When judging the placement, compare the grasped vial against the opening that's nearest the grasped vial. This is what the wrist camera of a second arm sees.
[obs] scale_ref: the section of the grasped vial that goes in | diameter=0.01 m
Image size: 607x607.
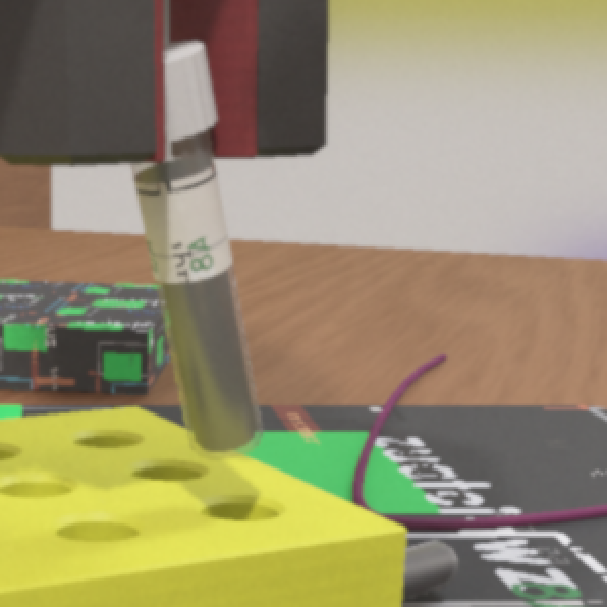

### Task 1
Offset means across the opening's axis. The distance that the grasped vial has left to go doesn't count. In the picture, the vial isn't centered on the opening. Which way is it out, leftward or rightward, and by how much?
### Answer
Leftward, 2.0 mm

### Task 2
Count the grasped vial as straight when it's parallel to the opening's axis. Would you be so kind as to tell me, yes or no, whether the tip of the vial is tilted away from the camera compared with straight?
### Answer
Yes

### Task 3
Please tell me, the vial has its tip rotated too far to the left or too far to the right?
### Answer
Too far to the right.

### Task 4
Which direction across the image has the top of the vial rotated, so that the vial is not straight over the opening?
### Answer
Left

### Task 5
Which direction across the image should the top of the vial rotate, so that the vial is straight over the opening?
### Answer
Right
